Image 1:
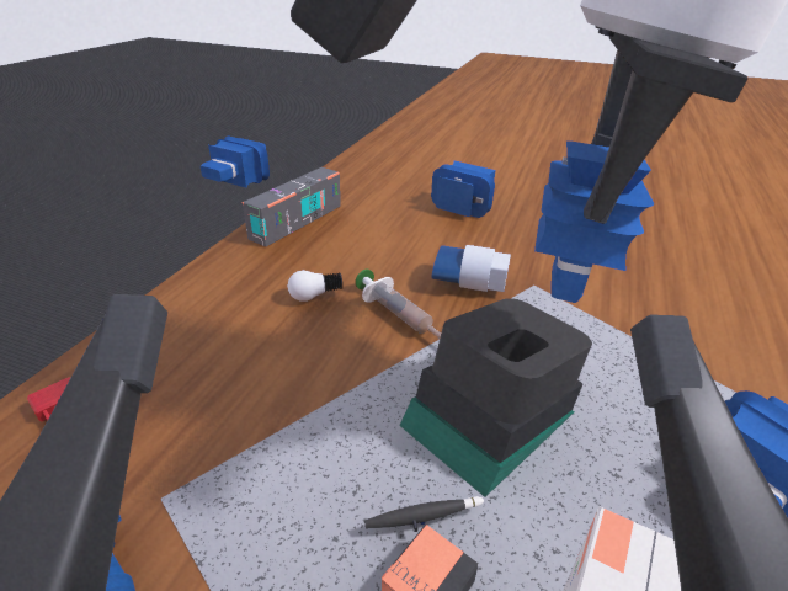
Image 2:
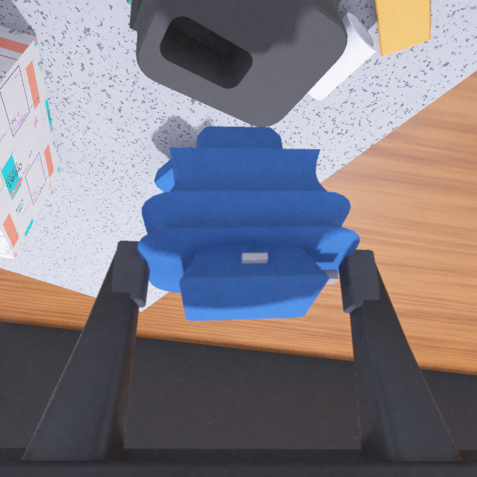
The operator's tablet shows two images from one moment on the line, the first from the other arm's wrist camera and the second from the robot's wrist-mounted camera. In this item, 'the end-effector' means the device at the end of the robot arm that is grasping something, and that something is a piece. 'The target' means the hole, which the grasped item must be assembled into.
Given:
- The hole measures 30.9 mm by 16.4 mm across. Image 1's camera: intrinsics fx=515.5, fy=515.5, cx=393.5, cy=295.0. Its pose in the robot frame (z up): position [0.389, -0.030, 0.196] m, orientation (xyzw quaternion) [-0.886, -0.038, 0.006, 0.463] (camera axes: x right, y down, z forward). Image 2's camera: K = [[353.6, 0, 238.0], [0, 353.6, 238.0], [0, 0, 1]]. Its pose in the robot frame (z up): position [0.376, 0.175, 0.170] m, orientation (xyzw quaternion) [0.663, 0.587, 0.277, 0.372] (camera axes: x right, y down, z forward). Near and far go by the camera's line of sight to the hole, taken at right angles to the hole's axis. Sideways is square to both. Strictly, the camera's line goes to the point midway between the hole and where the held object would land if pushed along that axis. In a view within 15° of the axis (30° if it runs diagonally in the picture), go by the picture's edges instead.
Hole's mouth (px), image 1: (518, 344)
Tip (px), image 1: (564, 288)
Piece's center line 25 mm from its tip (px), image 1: (581, 233)
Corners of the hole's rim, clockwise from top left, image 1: (483, 344), (522, 327), (552, 344), (514, 364)
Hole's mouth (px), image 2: (207, 56)
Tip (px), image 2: (237, 139)
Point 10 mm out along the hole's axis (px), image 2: (209, 75)
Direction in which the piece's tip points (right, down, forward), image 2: [-0.06, -0.85, 0.52]
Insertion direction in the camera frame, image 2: [-0.10, -0.88, 0.47]
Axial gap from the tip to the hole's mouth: 27.5 mm
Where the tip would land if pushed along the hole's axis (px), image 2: (230, 84)
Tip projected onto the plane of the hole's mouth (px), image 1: (544, 342)

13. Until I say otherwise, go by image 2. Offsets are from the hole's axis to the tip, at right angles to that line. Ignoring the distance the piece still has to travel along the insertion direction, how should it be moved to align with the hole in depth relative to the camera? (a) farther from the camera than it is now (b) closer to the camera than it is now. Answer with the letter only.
b

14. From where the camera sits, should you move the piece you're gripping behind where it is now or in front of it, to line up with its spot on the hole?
In front

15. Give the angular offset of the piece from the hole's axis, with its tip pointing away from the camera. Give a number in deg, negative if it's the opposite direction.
+3

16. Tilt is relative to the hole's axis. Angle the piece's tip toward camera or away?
toward

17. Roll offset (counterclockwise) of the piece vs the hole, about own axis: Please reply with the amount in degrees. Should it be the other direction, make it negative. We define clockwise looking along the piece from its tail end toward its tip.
+30

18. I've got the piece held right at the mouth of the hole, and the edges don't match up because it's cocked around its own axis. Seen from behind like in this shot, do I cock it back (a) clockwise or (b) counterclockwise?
a

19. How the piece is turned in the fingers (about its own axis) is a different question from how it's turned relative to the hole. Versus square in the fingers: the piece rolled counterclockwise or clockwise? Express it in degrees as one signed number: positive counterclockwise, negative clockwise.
0

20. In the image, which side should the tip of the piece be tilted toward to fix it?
Left

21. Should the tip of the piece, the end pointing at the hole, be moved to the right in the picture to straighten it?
No

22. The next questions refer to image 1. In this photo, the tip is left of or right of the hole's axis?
Right

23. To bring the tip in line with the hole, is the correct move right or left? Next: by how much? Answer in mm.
10.2 mm left
